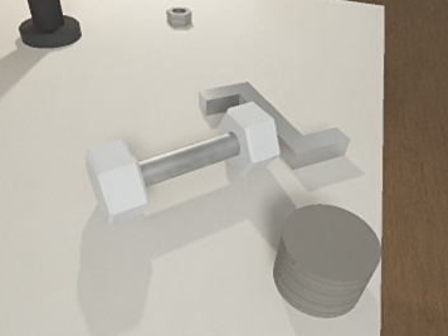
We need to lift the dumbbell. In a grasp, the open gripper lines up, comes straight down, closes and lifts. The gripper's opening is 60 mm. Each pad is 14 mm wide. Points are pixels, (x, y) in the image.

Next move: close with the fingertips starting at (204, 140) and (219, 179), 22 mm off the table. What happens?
It swings in the fingers, since they grip too far from its center of mass.
